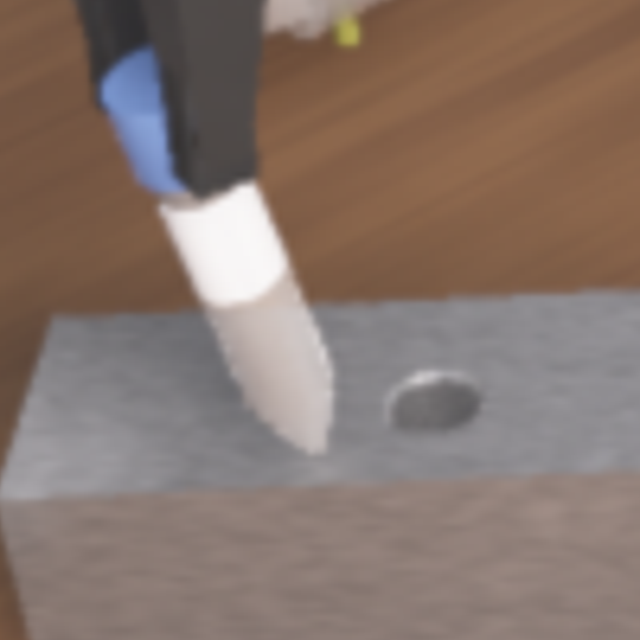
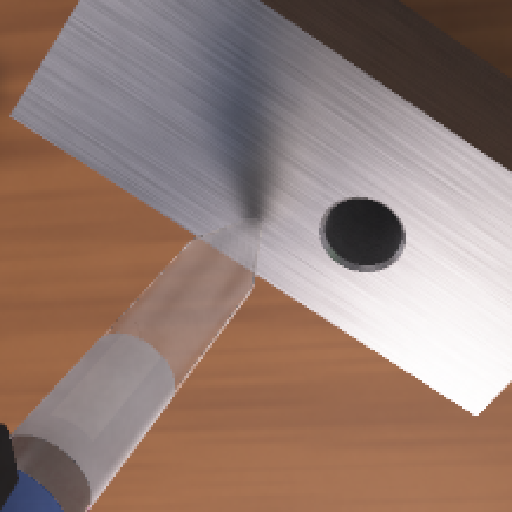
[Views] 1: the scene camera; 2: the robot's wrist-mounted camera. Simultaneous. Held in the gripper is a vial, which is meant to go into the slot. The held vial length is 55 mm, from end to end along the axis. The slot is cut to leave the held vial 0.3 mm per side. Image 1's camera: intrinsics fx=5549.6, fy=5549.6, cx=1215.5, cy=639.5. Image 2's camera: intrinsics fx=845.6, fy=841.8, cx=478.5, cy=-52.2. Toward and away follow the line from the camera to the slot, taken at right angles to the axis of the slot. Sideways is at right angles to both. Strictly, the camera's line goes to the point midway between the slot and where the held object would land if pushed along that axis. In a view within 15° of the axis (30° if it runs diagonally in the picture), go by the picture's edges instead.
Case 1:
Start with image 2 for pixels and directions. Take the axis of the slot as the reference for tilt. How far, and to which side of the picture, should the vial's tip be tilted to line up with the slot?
8° to the left

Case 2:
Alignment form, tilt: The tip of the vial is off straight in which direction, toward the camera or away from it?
The tip is off straight by 5° toward the camera.

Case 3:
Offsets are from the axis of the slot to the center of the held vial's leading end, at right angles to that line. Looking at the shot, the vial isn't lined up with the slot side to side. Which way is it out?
Left

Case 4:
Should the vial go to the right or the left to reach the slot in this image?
The right
